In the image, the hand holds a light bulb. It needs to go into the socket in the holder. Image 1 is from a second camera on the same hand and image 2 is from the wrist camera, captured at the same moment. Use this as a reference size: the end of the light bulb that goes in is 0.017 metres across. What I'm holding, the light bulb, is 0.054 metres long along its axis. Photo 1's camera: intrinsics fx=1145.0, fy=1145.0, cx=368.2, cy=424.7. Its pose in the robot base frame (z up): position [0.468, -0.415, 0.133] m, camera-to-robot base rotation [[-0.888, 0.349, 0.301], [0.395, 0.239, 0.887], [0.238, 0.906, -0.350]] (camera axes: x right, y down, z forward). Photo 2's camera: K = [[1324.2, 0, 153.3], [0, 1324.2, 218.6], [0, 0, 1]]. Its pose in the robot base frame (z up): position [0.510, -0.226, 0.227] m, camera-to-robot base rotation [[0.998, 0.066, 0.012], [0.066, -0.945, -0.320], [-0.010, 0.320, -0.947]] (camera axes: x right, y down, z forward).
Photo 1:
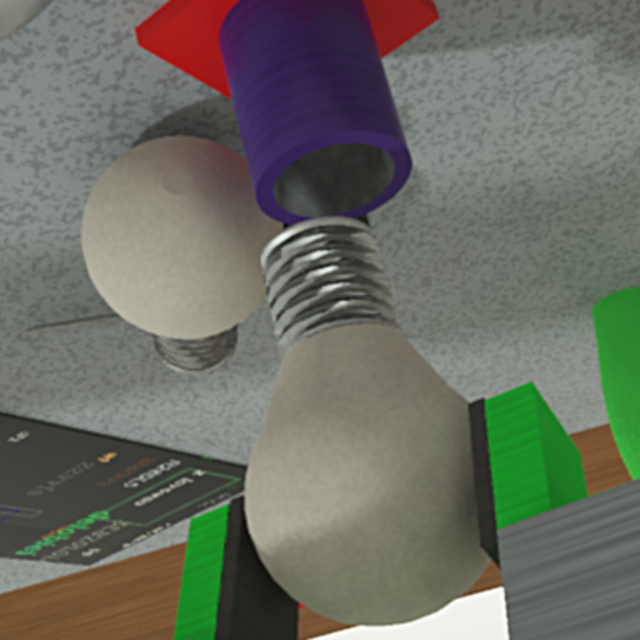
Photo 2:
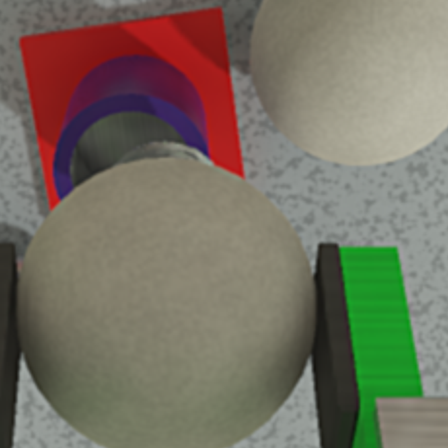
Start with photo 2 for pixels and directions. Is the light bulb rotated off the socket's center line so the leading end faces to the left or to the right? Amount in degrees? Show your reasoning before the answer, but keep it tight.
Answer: Leading end at [163, 197]
50 mm back along its center line: [167, 359]
If it were straight, that would be at [162, 347]
The difference has a component of 5.5 px to the right
At about 9.82 px/mm, that's 5.5 / 9.82 = 0.6 mm
Its rear end leans asin(0.6 / 50) = 1° that way, so its leading end points to the left
So: Left, 1°
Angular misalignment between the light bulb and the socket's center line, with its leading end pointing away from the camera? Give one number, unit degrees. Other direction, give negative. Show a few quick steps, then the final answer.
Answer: Leading end at [163, 197]
50 mm back along its center line: [167, 359]
If it were straight, that would be at [162, 347]
The difference has a component of 12.1 px further from the camera
At about 8.98 px/mm, that's 12.1 / 8.98 = 1.3 mm
Its rear end leans asin(1.3 / 50) = 1° that way, so its leading end points nearer to the camera
So: -1
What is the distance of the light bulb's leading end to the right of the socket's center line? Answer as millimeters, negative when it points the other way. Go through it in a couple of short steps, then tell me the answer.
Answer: Leading end at [163, 197], socket at [131, 171]
Gap along the axis ≈ 9.2 mm
Pushed straight in, it lands at [163, 178]
Its miss has a component of 32.6 px to the right
Scale that way ≈ 6.95 px/mm
Offset = 32.6 / 6.95 = 4.7 mm
So: 4.7
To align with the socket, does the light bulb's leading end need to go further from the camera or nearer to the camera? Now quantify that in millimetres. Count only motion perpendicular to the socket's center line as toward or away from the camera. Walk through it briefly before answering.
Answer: Photo 2: leading end at [163, 197], socket at [131, 171]
Photo 1: leading end at [317, 248], socket at [334, 181]
Let g be the gap along the axis, d the offset away from photo 2's camera, and s the offset to the right in photo 2
s ≈ 4.7 mm
In photo 2 it looks 3.2 mm out along the axis: 0.29 g + 0.96 d - 0.04 s = 3.2
In photo 1 it looks 8.1 mm out along the axis: 0.84 g - 0.51 d + 0.17 s = 8.1
Solving: g = 9.2 mm, d = 0.8 mm
So: Nearer, 0.8 mm
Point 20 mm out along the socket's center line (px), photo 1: [368, 304]
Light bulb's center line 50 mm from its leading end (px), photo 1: [398, 590]
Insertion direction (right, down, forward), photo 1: [-0.24, -0.91, 0.35]
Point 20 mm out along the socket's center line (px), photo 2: [127, 215]
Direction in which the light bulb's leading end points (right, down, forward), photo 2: [0.00, -0.35, 0.94]
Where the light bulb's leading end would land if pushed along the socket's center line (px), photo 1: [303, 193]
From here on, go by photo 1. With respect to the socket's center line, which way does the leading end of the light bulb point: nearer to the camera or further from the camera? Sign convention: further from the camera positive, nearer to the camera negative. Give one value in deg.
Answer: 1
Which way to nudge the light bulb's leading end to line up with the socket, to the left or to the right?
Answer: Right
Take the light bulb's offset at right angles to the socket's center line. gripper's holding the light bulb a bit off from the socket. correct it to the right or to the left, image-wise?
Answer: to the right
